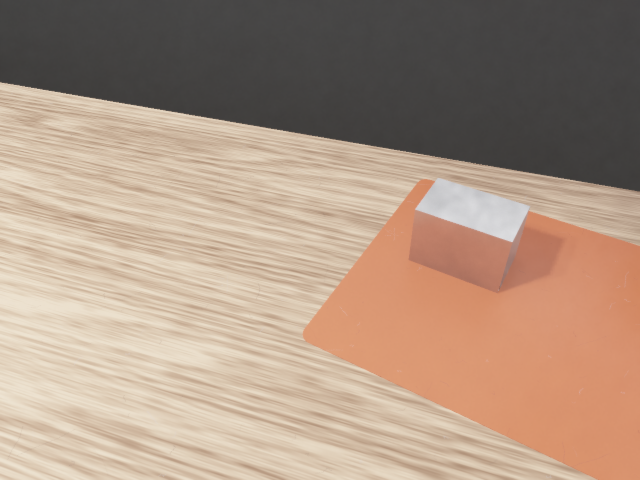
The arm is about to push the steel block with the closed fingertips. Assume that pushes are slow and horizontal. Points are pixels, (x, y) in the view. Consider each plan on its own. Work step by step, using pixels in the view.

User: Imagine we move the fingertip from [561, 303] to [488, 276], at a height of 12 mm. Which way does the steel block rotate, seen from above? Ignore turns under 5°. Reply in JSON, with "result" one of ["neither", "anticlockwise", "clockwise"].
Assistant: Center of mass: [467, 234]
Looking along the push, its line passes 22 mm left of the center of mass.
Pushing on the left turns it clockwise.
Answer: {"result": "clockwise"}

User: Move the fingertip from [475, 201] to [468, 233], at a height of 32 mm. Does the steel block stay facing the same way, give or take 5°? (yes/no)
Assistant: Center of mass: [467, 234]
Looking along the push, its line passes 1 mm left of the center of mass.
That leaves almost no lever to turn it.
Answer: yes
